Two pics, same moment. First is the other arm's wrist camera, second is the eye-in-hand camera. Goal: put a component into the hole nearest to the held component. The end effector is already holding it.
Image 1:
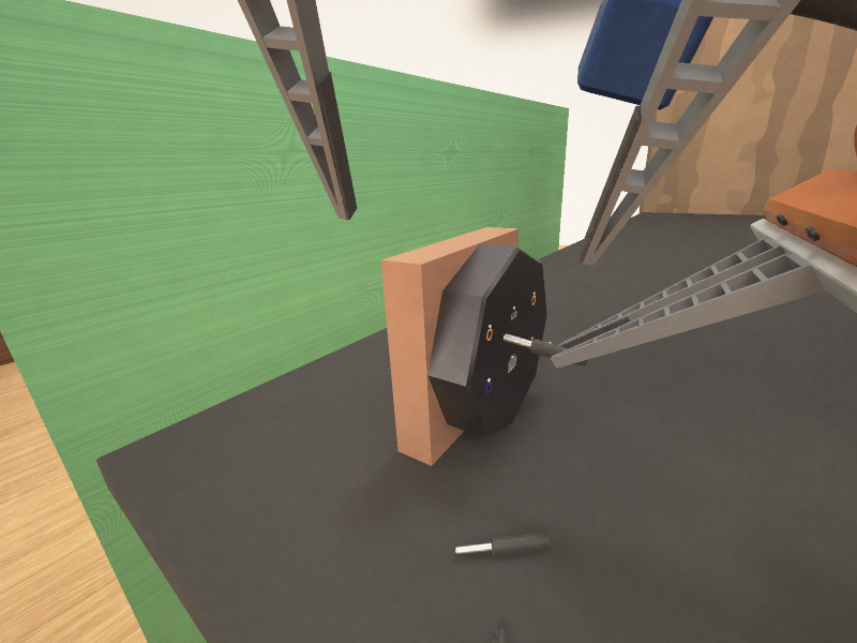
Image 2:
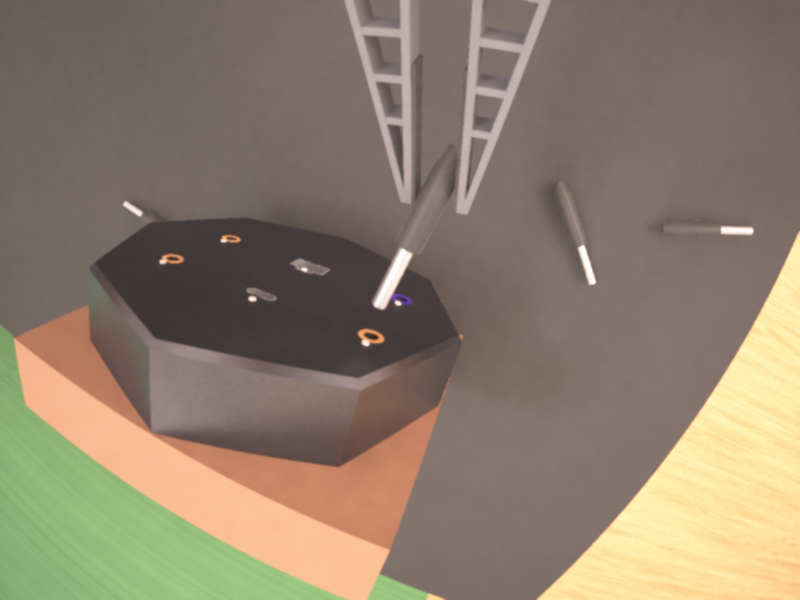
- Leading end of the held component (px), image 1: (504, 336)
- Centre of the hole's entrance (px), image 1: (489, 334)
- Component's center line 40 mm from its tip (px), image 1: (574, 358)
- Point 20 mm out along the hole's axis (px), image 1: (523, 341)
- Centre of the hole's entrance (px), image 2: (371, 336)
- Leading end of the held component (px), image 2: (377, 306)
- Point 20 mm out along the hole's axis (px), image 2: (390, 267)
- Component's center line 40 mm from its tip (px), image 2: (448, 167)
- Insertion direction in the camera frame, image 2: [-0.26, 0.90, 0.36]
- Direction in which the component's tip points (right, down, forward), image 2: [-0.43, 0.82, 0.38]
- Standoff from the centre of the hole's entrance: 9.0 mm
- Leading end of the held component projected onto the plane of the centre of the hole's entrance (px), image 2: (369, 336)
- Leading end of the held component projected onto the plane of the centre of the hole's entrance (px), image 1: (489, 333)

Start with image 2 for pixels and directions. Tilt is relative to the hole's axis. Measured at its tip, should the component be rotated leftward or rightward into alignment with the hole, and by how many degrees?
Rightward, 10°

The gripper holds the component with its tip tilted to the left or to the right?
The tip is tilted to the left.

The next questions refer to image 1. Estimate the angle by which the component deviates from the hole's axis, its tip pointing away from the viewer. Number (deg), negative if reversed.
9
